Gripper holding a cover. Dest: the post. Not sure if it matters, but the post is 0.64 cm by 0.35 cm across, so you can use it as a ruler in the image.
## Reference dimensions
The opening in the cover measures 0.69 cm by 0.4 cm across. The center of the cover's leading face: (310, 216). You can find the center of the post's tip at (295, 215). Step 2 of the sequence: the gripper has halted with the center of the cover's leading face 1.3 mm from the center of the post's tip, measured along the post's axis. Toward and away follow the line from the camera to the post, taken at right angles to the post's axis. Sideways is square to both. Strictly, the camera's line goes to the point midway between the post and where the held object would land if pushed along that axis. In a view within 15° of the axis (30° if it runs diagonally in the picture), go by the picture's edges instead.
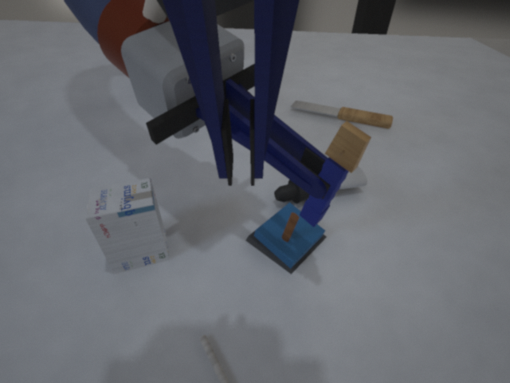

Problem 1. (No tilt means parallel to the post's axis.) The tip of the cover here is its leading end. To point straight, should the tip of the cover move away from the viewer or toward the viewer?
toward
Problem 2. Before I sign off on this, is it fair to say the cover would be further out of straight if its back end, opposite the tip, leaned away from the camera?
No
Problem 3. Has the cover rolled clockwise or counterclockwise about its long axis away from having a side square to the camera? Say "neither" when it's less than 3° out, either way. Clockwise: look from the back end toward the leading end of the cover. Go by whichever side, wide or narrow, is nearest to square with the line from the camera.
clockwise
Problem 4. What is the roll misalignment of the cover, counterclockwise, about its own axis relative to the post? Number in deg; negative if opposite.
0
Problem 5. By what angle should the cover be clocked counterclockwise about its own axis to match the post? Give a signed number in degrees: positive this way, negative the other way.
0
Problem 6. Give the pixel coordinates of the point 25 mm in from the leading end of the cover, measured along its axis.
(321, 197)
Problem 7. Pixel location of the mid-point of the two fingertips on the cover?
(332, 186)
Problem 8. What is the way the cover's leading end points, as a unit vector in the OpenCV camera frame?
[-0.08, 0.53, 0.84]
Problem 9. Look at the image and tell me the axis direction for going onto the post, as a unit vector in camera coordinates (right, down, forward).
[-0.16, 0.66, 0.73]
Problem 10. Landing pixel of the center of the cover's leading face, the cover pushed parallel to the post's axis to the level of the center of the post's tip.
(310, 217)
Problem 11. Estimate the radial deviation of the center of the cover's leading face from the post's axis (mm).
10.4
